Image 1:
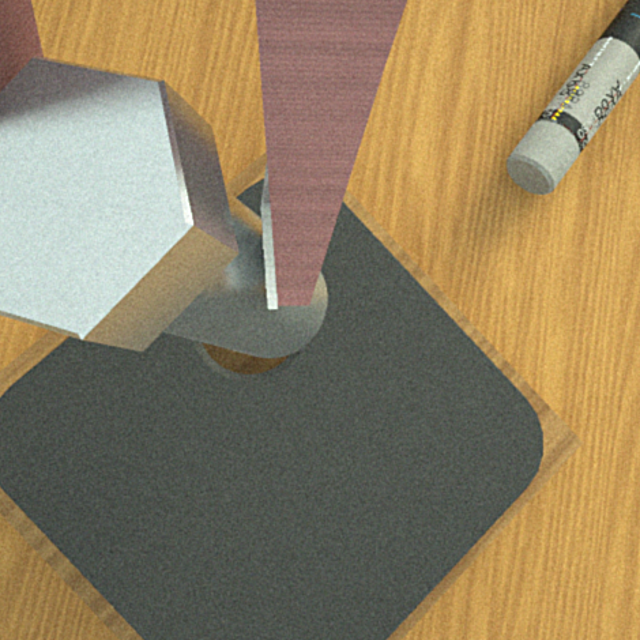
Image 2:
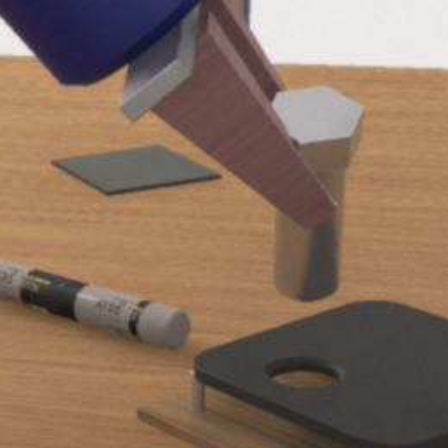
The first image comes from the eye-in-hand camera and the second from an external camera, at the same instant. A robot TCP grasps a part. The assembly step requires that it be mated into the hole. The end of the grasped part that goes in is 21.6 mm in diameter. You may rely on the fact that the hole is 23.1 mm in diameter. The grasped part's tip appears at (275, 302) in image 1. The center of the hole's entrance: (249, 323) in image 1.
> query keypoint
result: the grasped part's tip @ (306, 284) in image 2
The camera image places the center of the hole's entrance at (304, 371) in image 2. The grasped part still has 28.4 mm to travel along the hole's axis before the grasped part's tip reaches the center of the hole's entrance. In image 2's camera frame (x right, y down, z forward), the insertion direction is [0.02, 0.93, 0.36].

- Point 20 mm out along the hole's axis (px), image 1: (249, 309)
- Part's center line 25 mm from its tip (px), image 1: (222, 275)
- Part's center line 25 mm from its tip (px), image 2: (308, 222)
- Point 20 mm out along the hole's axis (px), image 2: (305, 314)
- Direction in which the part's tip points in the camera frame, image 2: [0.05, 0.74, 0.67]
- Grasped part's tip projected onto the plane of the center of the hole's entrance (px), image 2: (304, 366)
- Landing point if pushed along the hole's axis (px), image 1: (271, 324)
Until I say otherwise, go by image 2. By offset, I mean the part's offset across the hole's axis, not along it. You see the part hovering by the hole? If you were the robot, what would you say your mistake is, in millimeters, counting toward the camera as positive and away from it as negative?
-4.9 mm
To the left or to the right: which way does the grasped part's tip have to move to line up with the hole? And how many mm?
0.1 mm right
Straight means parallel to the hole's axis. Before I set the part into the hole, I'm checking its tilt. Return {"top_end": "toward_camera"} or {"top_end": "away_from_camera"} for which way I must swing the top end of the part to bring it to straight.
{"top_end": "away_from_camera"}
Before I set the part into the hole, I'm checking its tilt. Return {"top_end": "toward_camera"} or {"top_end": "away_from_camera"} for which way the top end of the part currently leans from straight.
{"top_end": "toward_camera"}
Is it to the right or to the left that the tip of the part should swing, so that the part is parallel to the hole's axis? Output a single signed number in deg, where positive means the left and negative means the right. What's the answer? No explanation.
-1
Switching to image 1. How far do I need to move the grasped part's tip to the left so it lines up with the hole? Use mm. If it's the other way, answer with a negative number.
4.9
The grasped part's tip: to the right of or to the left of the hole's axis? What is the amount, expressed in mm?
4.9 mm right
